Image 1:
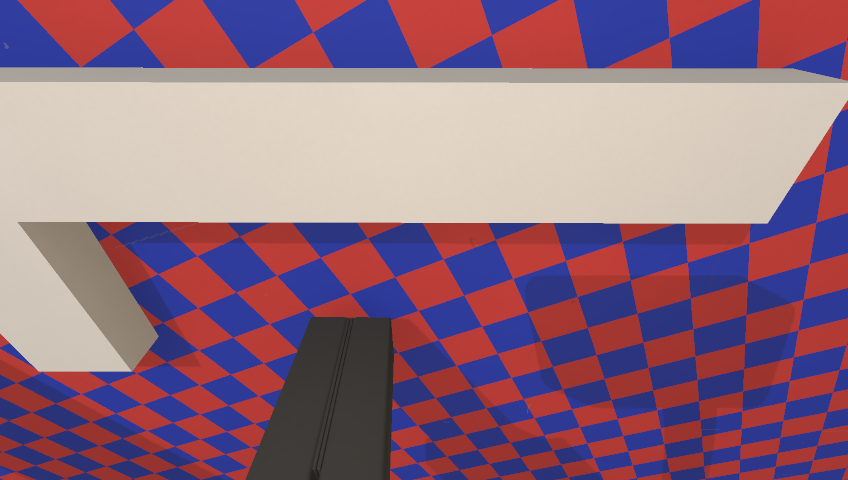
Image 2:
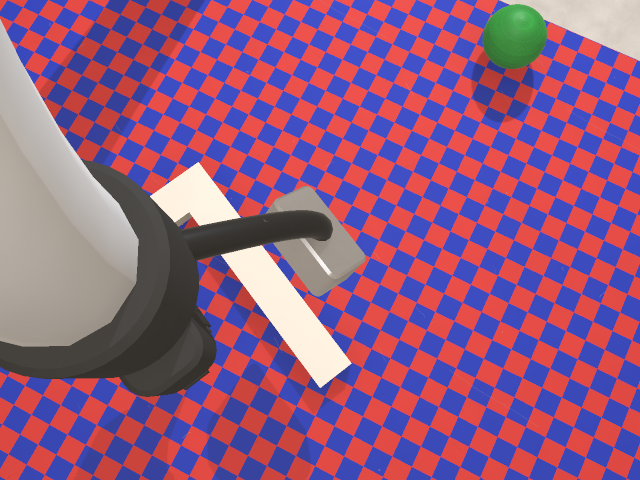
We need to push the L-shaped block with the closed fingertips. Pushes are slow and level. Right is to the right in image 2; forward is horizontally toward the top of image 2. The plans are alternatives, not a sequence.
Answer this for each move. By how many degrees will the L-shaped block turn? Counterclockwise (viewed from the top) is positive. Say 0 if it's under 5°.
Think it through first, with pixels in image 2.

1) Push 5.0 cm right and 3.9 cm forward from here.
Center of mass: [234, 260]
Path: [191, 321] to [269, 262]
Looking along the push, its line passes 1.6 cm right of the center of mass.
Pushing on the right turns it counterclockwise.
Answer: 16

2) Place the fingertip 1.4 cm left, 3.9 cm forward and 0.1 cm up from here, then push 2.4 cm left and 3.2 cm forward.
Center of mass: [234, 260]
Path: [173, 262] to [140, 216]
Looking along the push, its line passes 3.3 cm left of the center of mass.
Pushing on the left turns it clockwise.
Answer: -8

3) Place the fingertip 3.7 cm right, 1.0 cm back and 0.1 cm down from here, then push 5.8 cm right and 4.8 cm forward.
Center of mass: [234, 260]
Path: [248, 337] to [337, 264]
Looking along the push, its line passes 4.6 cm right of the center of mass.
Pushing on the right turns it counterclockwise.
Answer: 39
